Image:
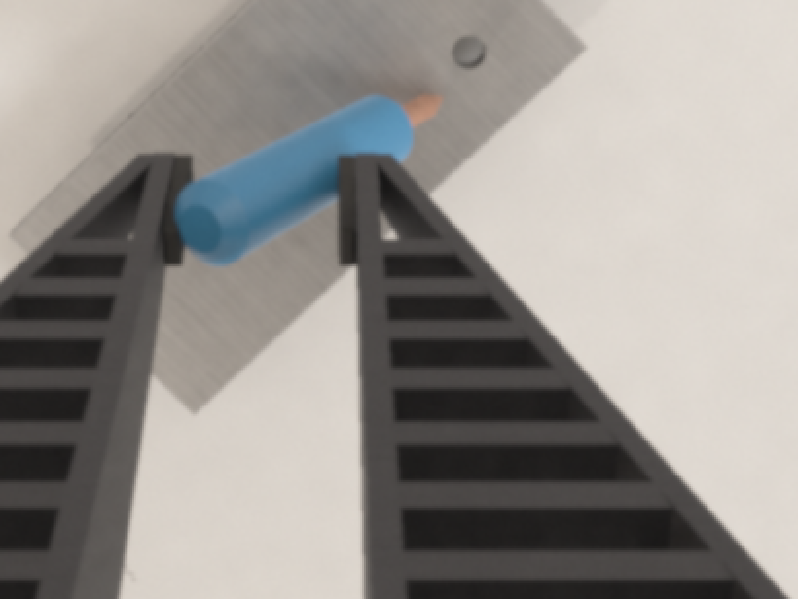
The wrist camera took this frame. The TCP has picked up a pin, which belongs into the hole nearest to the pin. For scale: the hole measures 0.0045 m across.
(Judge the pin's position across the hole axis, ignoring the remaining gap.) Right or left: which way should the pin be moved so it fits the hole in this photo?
right

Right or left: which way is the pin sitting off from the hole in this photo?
left

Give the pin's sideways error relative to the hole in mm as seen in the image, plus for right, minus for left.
-4 mm

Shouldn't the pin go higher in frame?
Yes

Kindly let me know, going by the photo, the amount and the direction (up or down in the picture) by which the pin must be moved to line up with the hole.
Up, 6 mm

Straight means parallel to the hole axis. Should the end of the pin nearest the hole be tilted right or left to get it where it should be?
left
